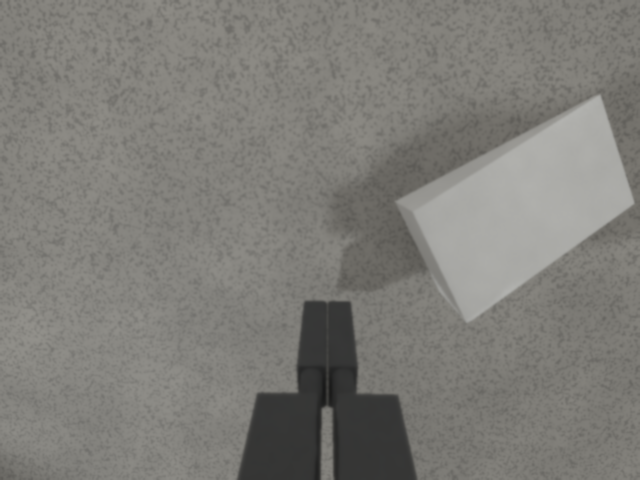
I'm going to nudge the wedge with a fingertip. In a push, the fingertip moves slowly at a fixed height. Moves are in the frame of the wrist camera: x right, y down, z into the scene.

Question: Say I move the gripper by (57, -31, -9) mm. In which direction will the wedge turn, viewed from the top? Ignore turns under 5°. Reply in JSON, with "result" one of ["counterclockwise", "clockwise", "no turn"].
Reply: {"result": "no turn"}
